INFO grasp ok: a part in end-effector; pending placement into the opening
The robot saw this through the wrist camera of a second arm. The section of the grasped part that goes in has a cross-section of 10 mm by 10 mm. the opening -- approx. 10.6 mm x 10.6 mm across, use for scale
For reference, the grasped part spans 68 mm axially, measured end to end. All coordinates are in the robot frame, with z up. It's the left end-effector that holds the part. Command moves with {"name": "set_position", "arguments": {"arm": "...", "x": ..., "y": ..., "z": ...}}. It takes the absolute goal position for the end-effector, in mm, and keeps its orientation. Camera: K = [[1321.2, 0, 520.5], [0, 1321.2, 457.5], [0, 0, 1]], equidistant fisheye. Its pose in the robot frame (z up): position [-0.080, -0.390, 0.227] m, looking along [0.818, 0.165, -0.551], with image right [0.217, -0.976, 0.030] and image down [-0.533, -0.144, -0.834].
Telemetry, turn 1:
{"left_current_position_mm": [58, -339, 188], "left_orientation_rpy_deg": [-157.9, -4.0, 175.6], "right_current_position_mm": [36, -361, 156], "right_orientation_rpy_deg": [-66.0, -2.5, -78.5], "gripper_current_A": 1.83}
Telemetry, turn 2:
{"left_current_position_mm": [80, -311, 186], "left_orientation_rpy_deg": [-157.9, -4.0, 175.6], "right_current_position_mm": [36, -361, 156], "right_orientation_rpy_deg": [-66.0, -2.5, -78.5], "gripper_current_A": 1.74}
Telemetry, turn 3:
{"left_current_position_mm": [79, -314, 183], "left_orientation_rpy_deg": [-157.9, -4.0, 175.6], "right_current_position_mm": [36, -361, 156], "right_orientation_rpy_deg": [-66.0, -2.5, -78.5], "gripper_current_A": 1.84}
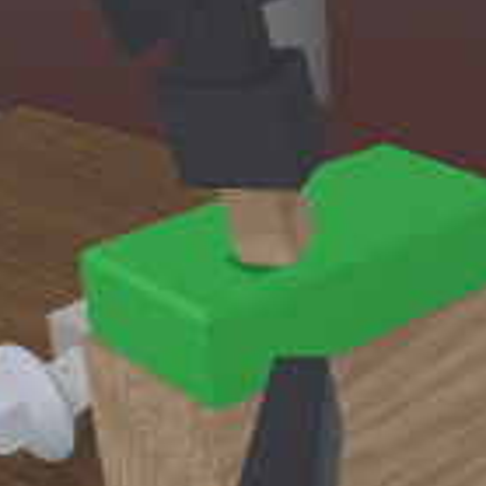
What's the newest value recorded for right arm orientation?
[-66.0, -2.5, -78.5]

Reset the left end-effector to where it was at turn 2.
{"name": "set_position", "arguments": {"arm": "left", "x": 80, "y": -311, "z": 186}}

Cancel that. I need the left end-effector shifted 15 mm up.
{"name": "set_position", "arguments": {"arm": "left", "x": 79, "y": -314, "z": 198}}
